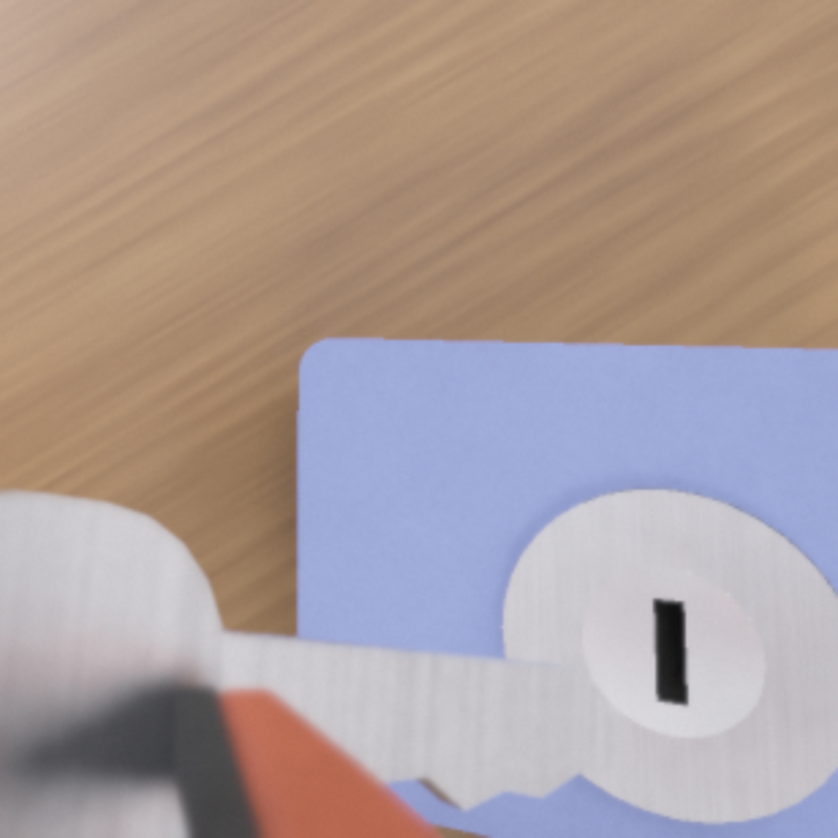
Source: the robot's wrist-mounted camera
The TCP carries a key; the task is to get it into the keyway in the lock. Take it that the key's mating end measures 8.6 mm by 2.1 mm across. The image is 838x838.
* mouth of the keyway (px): x=670, y=651
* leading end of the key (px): x=602, y=741
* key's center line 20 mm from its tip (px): x=347, y=722
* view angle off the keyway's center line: 11 degrees
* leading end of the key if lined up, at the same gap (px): x=601, y=755
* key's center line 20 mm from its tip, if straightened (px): x=544, y=826
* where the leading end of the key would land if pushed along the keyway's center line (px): x=671, y=641
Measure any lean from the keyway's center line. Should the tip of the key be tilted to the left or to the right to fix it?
The tip should be tilted to the left.
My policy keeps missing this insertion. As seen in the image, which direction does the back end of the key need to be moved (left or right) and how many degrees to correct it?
Right, 33 degrees
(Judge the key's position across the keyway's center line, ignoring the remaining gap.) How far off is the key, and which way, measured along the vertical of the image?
0.9 mm toward the top
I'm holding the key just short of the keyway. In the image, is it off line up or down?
up
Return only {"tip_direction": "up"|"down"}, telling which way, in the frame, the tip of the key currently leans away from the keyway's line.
{"tip_direction": "down"}
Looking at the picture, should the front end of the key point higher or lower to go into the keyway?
higher
